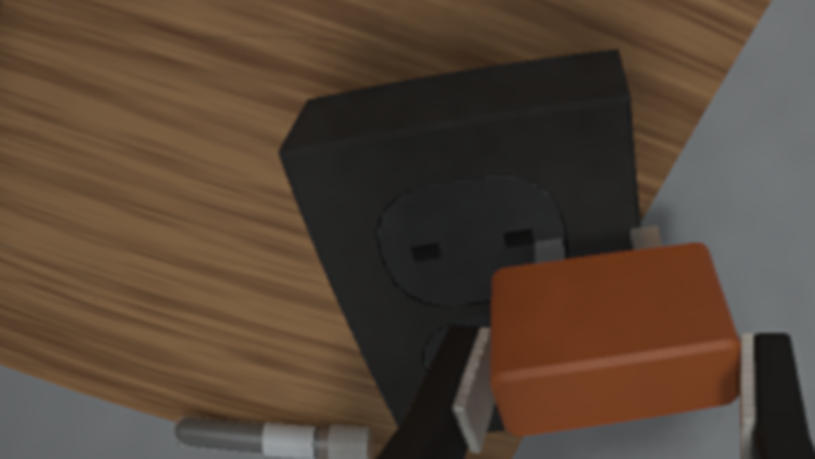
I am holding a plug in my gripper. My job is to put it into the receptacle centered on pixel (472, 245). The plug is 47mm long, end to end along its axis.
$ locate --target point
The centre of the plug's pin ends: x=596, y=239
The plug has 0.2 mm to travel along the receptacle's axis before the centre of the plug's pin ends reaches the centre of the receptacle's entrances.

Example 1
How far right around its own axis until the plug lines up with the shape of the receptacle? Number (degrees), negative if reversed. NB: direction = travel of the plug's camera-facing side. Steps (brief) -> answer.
Across its leading end, its midline runs from x=536, y=247 to x=657, y=231
Matched to the receptacle, that would run from x=536, y=248 to x=657, y=230
So it's rolled about 1° right
=> -1

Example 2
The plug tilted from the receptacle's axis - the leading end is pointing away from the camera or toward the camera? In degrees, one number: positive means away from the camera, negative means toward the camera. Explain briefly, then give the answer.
If it were straight, the plug would be seen about 37° from end-on
It's seen about 37° from end-on
Its tail end leans 37 - 37 = 0°
=> 0

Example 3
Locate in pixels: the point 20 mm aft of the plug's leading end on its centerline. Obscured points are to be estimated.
x=605, y=296

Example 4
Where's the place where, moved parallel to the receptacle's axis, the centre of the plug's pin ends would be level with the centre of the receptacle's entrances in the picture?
x=596, y=239

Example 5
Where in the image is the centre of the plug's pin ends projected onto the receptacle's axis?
x=472, y=246
